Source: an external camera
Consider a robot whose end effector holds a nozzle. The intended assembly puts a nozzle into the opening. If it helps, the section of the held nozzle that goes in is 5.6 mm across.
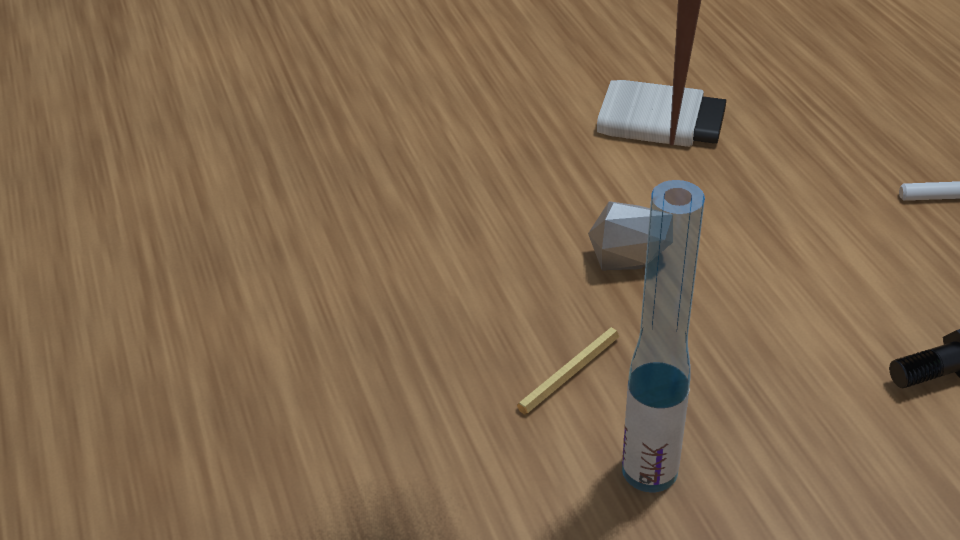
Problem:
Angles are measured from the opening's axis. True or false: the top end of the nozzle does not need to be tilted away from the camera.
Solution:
False
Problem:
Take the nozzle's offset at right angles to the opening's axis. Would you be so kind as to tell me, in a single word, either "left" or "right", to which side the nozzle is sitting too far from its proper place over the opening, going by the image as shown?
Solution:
left
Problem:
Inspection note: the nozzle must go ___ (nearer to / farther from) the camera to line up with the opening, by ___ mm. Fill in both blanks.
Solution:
Nearer to, 3 mm
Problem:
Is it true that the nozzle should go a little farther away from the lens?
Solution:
No
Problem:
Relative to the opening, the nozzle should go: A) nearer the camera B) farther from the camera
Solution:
A
